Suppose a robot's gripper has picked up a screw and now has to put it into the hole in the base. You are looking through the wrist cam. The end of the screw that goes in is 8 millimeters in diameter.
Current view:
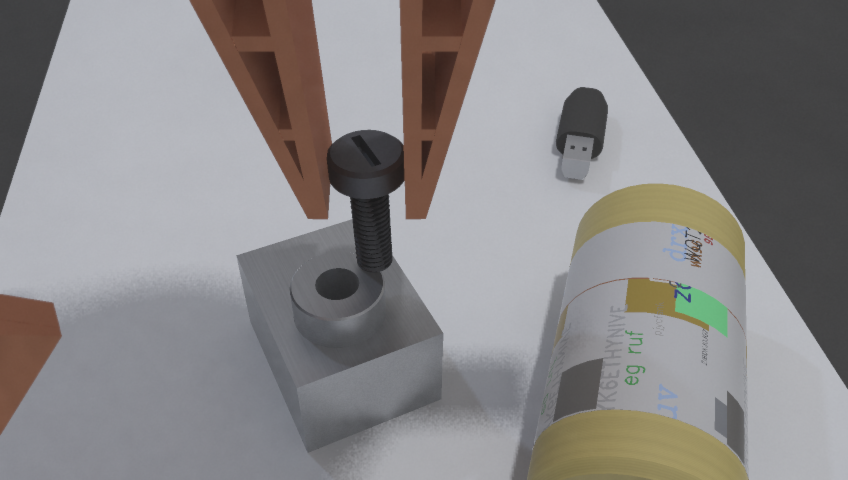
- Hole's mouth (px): x=337, y=283
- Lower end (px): x=374, y=260
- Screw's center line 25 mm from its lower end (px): x=367, y=168
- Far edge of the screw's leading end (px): x=373, y=248
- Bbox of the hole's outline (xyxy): [315, 268, 359, 300]
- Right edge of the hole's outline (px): x=359, y=282
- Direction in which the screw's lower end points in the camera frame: [0.02, 0.73, 0.68]

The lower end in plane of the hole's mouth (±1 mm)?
Yes
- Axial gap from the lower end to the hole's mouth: 0.2 mm
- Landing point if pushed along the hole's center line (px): x=374, y=261
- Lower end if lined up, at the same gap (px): x=337, y=283

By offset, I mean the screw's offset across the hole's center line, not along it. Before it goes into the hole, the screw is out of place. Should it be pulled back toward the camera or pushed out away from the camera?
Pulled back

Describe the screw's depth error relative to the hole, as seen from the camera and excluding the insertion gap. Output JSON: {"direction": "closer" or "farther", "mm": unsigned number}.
{"direction": "farther", "mm": 5.8}

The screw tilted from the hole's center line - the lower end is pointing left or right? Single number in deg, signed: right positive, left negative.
1
